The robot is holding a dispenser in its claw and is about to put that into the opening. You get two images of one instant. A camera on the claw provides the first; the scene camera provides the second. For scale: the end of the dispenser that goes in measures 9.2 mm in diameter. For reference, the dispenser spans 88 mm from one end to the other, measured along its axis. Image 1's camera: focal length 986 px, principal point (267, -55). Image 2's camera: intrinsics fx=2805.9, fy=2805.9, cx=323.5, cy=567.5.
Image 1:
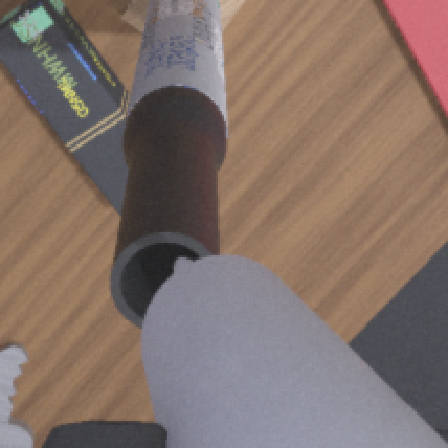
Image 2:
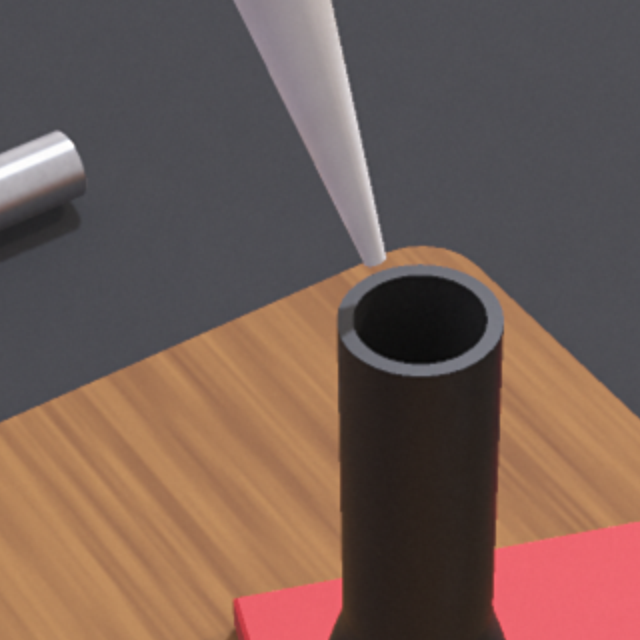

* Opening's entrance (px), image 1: (165, 283)
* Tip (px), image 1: (182, 265)
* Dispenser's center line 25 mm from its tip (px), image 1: (208, 313)
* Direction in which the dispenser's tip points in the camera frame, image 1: [-0.18, 0.13, 0.97]
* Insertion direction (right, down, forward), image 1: [-0.06, -0.21, 0.98]
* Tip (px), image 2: (374, 260)
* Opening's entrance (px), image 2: (420, 319)
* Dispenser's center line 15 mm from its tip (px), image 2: (318, 99)
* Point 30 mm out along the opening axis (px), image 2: (422, 15)
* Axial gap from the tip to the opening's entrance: 4 mm
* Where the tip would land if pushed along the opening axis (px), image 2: (375, 293)
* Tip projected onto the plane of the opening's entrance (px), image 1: (182, 250)

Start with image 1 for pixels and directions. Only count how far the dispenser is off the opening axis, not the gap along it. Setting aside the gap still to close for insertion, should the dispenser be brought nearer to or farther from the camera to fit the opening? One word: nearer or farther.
farther

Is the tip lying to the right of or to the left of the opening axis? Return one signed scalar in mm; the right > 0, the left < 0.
2

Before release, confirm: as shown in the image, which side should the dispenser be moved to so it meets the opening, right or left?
Left

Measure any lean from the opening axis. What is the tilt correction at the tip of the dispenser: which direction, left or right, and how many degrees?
Right, 6°

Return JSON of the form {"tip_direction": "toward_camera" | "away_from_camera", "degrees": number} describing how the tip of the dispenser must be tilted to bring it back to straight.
{"tip_direction": "toward_camera", "degrees": 20}

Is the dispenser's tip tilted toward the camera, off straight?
No.

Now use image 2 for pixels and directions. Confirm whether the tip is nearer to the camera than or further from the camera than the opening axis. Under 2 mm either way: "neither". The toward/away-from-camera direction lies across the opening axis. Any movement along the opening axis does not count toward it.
Further
